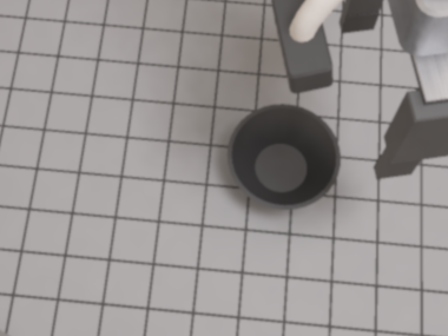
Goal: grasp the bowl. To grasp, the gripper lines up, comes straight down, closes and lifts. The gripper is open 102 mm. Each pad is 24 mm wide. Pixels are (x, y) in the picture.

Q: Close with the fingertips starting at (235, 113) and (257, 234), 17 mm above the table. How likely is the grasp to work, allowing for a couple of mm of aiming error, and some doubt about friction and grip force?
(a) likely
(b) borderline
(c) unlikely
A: b
